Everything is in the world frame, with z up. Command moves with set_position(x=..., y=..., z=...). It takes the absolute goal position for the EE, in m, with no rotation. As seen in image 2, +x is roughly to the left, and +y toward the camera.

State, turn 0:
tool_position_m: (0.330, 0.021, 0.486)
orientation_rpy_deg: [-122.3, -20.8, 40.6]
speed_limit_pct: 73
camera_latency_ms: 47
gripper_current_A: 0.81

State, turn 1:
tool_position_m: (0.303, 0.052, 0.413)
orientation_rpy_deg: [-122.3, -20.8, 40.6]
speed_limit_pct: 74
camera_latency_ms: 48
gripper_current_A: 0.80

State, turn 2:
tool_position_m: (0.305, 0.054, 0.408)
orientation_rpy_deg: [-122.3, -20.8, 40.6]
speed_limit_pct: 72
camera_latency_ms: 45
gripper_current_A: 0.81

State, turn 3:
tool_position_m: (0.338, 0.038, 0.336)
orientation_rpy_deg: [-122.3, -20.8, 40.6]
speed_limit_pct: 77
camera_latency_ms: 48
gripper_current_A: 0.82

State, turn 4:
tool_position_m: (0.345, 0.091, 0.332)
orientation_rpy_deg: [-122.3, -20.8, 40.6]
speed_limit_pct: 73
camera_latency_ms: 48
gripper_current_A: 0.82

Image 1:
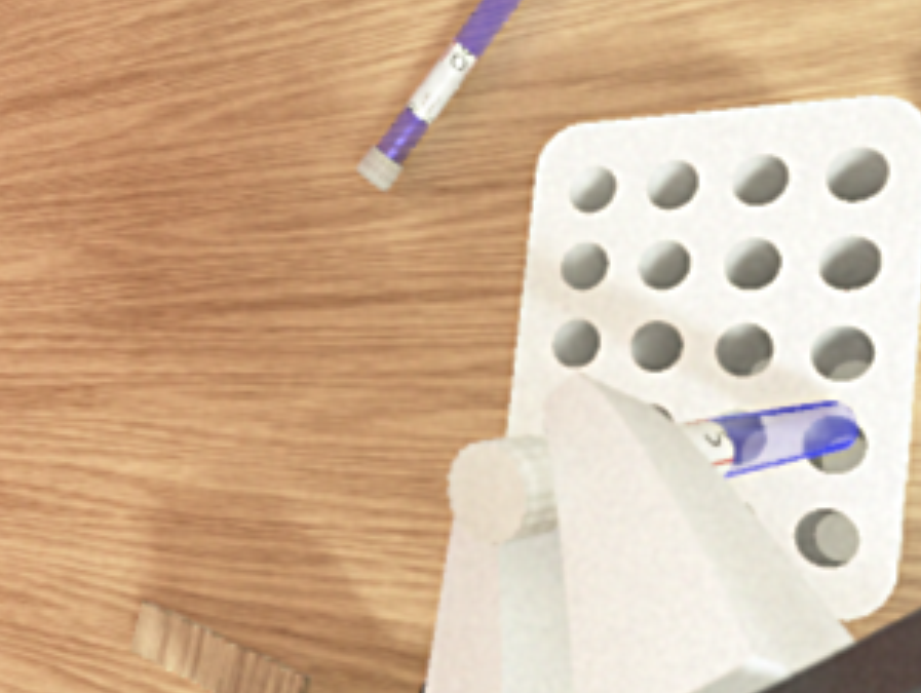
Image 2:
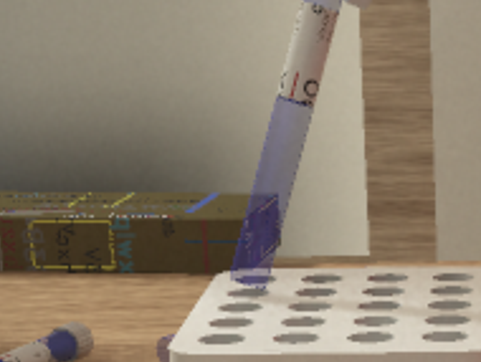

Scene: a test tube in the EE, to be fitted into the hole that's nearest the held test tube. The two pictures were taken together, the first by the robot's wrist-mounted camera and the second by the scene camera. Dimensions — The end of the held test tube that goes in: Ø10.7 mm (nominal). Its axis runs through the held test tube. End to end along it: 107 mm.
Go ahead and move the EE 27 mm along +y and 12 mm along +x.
set_position(x=0.357, y=0.118, z=0.332)
